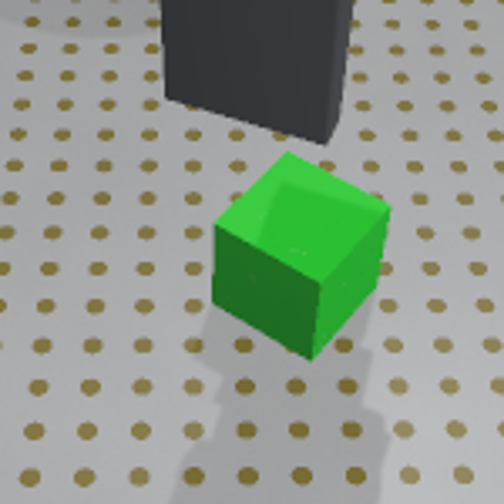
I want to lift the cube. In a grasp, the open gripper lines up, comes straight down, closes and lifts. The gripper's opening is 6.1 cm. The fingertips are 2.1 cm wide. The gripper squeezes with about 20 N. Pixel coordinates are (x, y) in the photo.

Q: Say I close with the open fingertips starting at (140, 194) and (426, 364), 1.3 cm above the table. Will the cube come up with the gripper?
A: Yes
